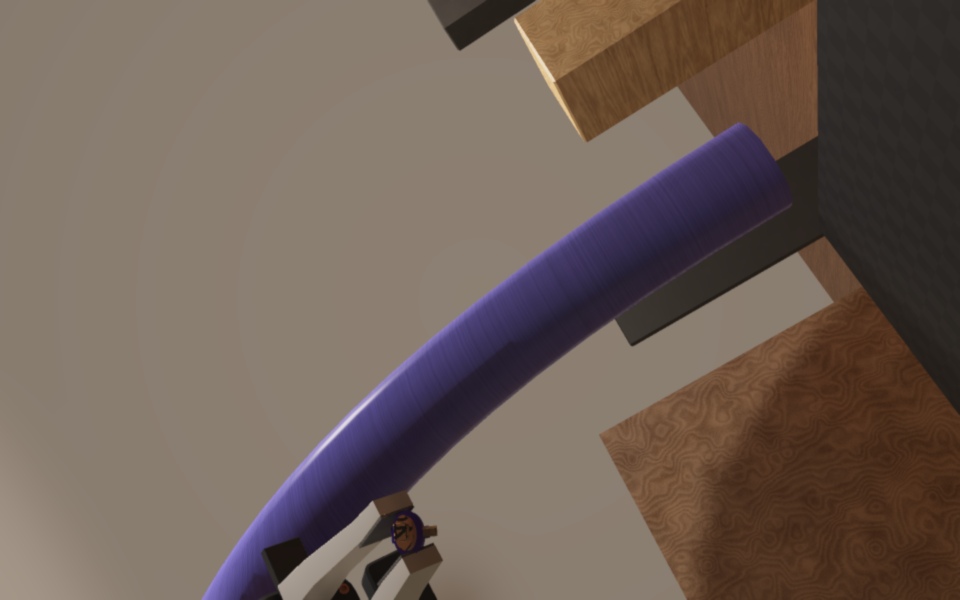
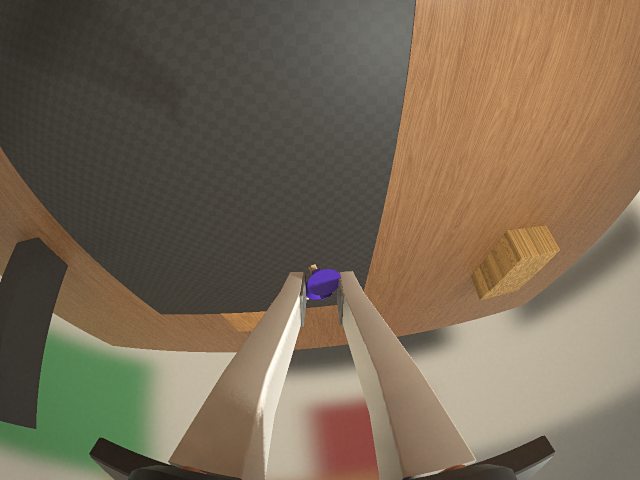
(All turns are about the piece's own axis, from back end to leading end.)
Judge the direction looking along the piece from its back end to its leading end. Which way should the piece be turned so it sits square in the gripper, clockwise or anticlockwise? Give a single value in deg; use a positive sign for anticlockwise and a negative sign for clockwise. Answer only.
-24
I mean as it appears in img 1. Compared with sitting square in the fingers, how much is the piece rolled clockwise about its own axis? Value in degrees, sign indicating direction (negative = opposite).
24
